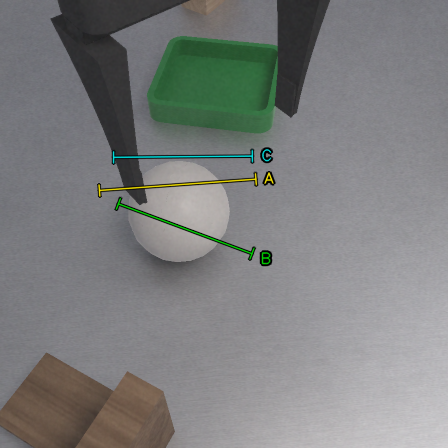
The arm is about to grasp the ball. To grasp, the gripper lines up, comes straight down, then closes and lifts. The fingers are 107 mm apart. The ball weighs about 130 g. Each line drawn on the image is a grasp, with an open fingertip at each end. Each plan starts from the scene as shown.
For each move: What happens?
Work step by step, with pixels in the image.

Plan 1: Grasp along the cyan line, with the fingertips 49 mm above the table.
Open fingertips: (113, 157) and (252, 156)
Way in: clear.
Between the pads: nothing. They close 2 mm to the side of it.
Answer: The fingers miss it, and close on air.

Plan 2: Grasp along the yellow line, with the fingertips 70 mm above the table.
Open fingertips: (99, 190) and (255, 179)
Way in: clear.
The fingers overlap it by 4 mm from their tips.
They meet a corner or a slope.
That's too steep for friction to hold.
Answer: It slips out of the fingers as they lift.
